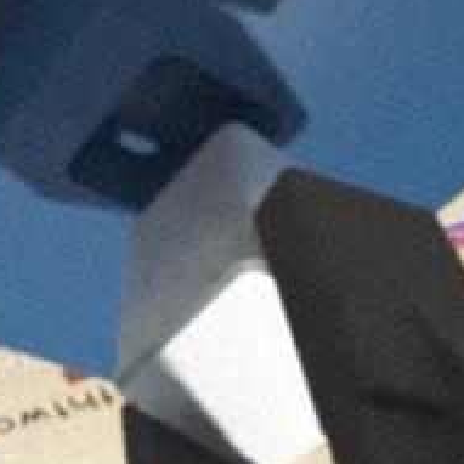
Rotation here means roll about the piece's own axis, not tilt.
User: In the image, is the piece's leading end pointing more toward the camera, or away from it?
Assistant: away
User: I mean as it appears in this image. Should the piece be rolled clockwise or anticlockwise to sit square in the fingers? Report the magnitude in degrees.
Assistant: 13° anticlockwise
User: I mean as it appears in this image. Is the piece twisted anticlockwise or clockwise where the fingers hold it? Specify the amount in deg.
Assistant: 13° clockwise
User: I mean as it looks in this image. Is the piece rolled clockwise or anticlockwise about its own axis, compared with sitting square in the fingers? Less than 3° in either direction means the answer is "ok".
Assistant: clockwise
